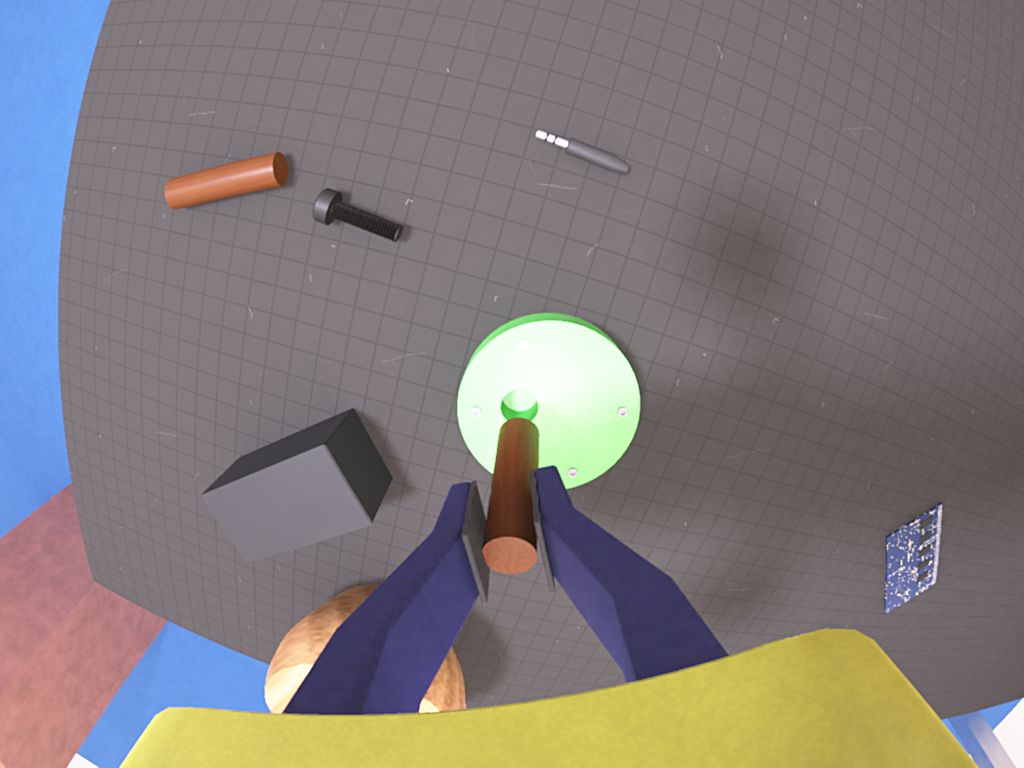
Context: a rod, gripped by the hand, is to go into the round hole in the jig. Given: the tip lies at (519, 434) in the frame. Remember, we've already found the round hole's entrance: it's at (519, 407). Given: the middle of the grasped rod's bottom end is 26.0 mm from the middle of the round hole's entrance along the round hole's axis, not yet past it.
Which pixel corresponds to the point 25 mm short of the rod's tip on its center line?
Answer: (515, 476)

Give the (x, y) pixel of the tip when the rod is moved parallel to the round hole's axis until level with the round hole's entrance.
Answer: (519, 409)

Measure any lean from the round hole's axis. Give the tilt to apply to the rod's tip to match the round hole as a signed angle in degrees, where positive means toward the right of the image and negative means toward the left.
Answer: -1.8°

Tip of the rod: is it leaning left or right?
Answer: Right.

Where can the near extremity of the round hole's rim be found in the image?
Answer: (519, 389)

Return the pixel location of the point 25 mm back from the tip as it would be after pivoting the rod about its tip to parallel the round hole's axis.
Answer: (518, 466)

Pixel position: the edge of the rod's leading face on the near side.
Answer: (519, 417)

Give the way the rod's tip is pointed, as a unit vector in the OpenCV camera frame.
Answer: [0.06, -0.48, 0.88]

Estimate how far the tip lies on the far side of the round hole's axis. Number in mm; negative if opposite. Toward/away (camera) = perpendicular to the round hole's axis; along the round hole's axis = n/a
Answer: +1

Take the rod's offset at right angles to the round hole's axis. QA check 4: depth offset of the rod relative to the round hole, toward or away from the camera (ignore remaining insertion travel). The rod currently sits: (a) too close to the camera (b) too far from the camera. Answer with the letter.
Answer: b

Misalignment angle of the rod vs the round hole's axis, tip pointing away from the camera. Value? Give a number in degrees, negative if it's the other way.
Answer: -9.5

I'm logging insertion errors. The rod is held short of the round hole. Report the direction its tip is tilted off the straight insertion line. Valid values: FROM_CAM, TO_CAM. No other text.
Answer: TO_CAM
